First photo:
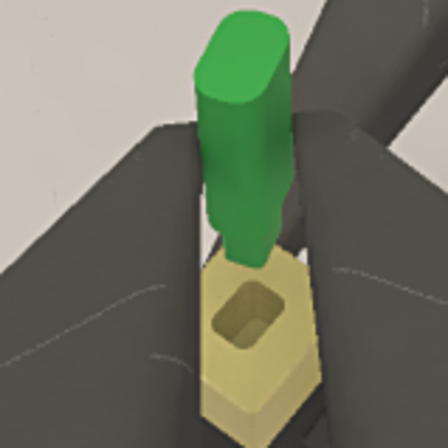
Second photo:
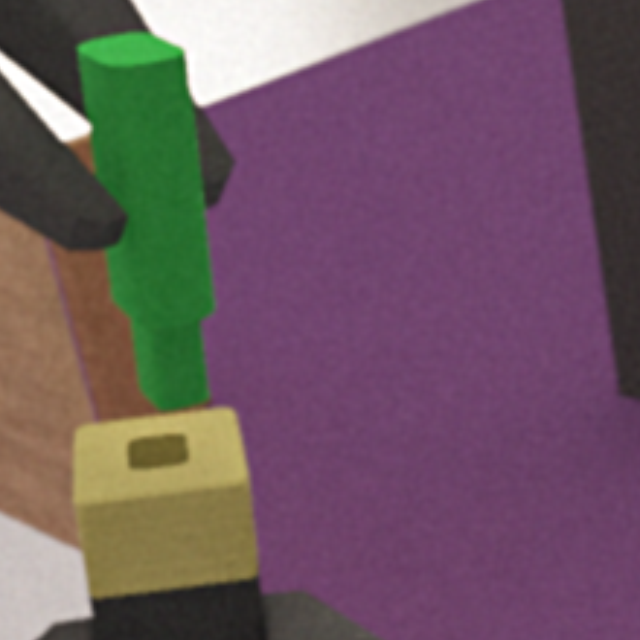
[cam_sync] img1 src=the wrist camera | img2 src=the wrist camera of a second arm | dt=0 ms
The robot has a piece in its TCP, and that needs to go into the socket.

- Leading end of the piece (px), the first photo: (253, 241)
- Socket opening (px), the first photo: (248, 314)
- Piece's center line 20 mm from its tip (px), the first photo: (246, 133)
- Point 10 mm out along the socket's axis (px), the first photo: (242, 268)
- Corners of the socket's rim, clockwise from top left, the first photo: (249, 275), (290, 303), (246, 354), (205, 325)
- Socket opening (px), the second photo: (157, 451)
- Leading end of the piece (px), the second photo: (174, 394)
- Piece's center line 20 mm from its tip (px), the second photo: (149, 191)
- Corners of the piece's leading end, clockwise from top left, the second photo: (136, 388), (185, 375), (213, 401), (162, 415)
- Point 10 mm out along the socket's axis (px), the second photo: (145, 356)
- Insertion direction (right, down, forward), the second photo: [0.11, 0.92, 0.38]
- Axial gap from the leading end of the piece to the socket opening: 7 mm
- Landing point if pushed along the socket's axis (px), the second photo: (183, 466)
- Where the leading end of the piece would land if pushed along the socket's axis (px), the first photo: (257, 275)
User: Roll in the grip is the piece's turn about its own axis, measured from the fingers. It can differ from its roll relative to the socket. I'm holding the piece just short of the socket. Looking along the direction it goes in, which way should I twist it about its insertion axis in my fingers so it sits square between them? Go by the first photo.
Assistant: Counterclockwise
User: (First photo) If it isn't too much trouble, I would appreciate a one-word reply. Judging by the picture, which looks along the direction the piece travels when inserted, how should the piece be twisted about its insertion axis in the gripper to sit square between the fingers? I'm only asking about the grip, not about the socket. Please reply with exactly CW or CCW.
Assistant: CCW
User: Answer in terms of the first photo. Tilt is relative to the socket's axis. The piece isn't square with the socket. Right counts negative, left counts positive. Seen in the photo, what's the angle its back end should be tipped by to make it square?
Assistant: 2°
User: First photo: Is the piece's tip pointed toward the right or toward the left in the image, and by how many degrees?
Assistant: Toward the left, 2°
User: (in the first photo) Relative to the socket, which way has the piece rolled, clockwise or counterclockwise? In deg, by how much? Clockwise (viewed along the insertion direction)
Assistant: 18° counterclockwise
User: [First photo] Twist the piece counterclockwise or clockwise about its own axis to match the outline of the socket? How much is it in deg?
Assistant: 18° clockwise
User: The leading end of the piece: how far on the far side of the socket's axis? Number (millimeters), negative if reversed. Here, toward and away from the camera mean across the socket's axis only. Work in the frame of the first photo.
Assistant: 5
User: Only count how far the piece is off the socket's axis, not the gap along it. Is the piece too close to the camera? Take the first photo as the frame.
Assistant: No.
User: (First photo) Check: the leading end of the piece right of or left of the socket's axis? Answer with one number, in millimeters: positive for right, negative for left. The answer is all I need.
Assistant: 2
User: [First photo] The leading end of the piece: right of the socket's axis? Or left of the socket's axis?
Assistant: Right
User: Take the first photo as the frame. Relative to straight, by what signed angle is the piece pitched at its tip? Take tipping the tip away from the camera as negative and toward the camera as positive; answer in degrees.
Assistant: +2°
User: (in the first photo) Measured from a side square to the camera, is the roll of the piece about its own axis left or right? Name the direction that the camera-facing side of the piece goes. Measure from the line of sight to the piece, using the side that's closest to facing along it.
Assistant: Left
